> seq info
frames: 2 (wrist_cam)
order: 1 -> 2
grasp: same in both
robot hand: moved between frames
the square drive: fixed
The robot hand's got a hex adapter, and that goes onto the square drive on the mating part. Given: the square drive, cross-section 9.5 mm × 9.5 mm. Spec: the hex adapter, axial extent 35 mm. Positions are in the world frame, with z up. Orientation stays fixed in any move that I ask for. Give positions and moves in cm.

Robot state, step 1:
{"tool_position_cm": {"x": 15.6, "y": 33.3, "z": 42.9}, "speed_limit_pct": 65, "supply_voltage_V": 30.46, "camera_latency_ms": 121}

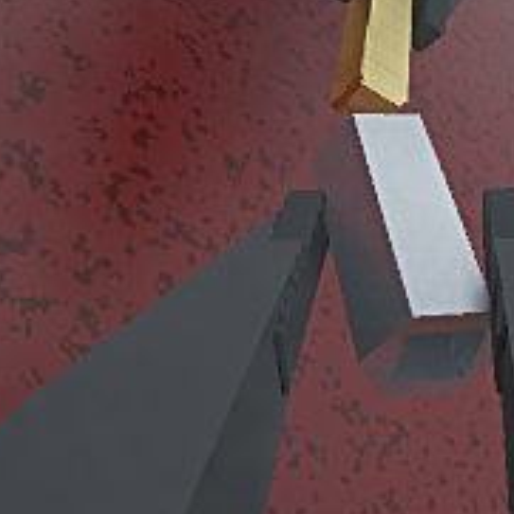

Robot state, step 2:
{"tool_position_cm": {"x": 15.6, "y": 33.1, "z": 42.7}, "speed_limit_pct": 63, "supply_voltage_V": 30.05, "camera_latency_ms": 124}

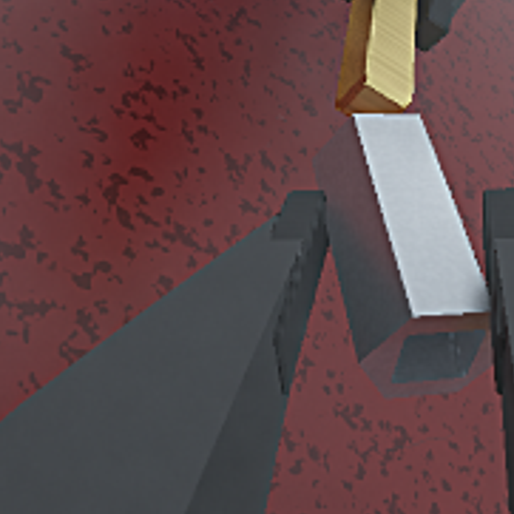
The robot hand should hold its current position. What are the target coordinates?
{"x": 15.6, "y": 33.1, "z": 42.7}

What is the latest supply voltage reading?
30.05 V
